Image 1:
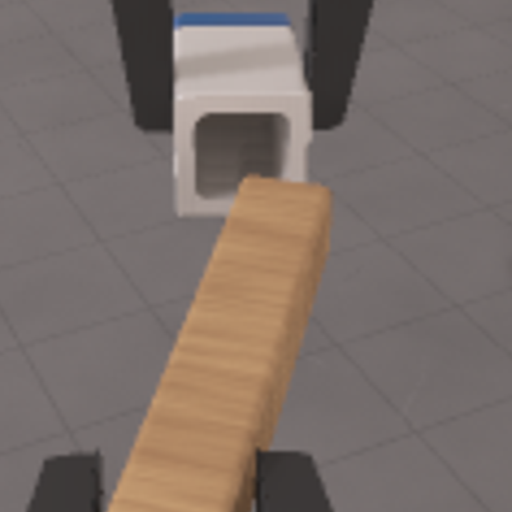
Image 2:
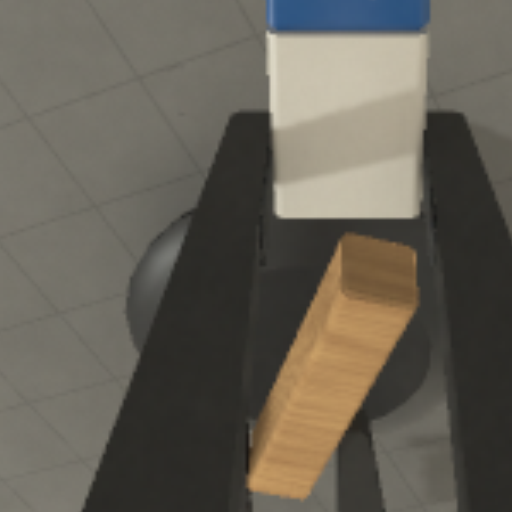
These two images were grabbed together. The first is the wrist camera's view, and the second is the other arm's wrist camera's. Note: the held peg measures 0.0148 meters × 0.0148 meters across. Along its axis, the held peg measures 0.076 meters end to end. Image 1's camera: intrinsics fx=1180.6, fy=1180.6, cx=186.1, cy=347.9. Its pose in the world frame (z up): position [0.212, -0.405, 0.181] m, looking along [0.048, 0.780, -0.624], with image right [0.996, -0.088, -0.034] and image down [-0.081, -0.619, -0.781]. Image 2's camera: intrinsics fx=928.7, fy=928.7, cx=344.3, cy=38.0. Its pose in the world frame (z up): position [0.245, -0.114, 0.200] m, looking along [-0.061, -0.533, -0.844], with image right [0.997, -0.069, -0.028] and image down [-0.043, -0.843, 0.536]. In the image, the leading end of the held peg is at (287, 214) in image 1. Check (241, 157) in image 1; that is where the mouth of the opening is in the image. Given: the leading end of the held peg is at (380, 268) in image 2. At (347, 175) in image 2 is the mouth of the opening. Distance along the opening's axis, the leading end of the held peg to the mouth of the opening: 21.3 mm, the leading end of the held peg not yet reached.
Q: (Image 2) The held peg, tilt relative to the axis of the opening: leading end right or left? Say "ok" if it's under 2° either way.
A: right
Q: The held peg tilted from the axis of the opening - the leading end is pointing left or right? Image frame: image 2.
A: right
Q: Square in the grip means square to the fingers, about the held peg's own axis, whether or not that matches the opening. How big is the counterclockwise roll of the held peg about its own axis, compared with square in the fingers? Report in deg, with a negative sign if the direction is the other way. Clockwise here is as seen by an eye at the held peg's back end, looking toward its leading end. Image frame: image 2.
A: 1
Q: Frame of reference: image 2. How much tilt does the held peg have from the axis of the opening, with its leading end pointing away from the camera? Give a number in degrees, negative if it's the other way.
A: -10
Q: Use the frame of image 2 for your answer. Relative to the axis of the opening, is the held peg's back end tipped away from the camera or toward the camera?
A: away
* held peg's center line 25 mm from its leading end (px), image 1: (251, 315)
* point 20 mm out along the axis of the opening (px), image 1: (248, 209)
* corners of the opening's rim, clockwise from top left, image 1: (194, 113), (291, 111), (287, 199), (194, 200)
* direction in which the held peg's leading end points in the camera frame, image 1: [0.27, -0.68, 0.69]
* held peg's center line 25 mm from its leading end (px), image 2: (341, 343)
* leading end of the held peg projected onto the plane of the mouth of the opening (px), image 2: (382, 174)
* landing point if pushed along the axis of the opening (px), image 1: (276, 158)
